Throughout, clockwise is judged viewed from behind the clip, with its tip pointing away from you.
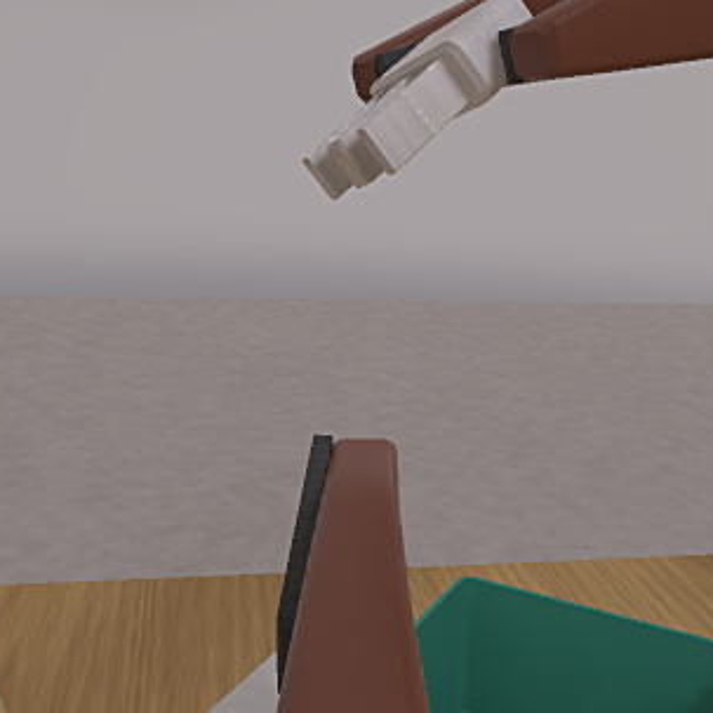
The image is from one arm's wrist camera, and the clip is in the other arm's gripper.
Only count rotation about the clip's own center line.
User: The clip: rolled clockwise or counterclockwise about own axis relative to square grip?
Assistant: Clockwise
